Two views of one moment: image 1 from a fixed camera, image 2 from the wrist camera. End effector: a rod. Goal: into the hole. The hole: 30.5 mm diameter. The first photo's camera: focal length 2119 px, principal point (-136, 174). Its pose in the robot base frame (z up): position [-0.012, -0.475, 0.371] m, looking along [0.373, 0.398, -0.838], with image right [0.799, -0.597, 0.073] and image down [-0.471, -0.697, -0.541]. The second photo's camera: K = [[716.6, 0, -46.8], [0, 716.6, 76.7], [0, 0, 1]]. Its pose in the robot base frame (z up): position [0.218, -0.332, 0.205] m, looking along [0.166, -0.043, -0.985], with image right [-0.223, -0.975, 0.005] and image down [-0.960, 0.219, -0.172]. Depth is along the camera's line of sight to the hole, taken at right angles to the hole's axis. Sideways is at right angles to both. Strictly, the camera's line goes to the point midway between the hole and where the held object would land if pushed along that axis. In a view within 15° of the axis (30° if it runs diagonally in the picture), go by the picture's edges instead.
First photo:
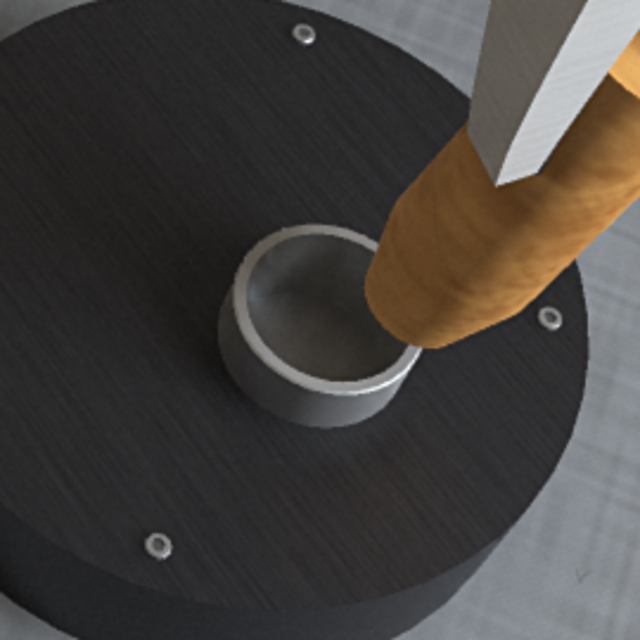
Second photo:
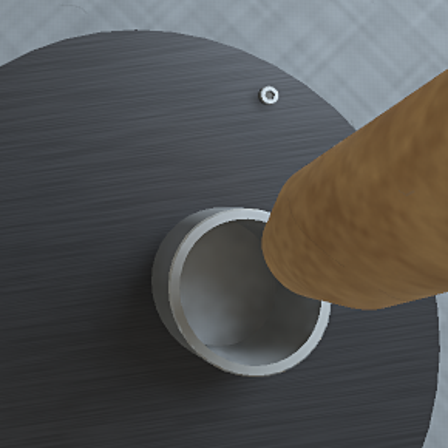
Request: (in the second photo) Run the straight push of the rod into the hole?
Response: Not yet. Tilt the rod's tail end 16° toward the bottom of the picture, pivoting on its tip. Move the rod 10.5 mm toward the bottom of the picture and 6.5 mm toward the viewer. Then push it straight in.
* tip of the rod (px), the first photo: (411, 303)
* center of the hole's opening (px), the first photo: (330, 306)
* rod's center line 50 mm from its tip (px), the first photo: (576, 132)
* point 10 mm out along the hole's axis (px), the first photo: (344, 278)
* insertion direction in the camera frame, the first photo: [-0.07, 0.54, 0.84]
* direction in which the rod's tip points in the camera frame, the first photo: [-0.33, 0.58, 0.74]
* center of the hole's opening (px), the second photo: (250, 291)
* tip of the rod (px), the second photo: (307, 251)
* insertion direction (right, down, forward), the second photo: [0.00, 0.17, 0.99]
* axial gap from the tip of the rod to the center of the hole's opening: 9.2 mm
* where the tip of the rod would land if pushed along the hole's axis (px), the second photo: (286, 248)
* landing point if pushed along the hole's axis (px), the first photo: (396, 328)
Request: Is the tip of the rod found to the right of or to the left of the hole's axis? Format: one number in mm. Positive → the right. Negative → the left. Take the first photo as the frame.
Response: 12.1
